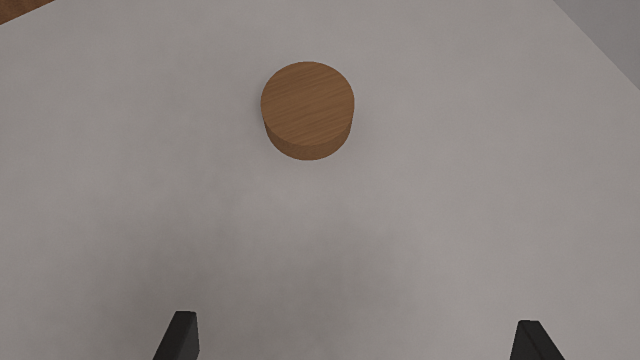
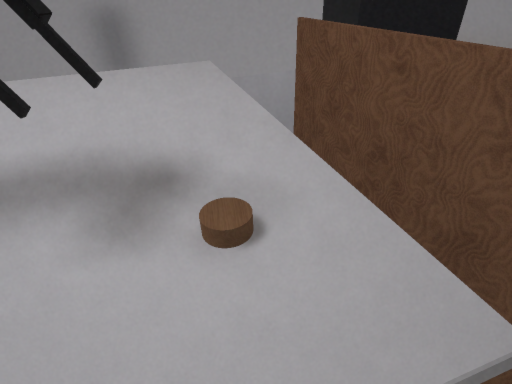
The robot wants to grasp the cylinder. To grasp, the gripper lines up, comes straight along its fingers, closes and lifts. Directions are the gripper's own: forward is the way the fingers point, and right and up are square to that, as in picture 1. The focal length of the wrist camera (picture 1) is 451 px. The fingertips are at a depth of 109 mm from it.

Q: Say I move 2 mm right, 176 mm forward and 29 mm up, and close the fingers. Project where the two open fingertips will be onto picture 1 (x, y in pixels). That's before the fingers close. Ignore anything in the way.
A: (276, 87) and (407, 90)

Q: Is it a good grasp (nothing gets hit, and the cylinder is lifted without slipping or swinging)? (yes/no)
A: no

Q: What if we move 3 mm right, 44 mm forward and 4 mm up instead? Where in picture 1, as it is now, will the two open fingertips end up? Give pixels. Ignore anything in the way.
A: (240, 231) and (472, 237)

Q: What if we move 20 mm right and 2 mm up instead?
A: (283, 325) and (600, 334)

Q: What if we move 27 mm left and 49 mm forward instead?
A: (155, 233) and (377, 239)

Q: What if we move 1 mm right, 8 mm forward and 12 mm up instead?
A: (209, 271) and (514, 279)

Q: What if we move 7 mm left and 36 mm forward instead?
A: (204, 254) and (445, 260)

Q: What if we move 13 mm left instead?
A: (145, 330) and (460, 338)

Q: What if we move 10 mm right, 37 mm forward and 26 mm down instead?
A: (263, 320) and (486, 326)
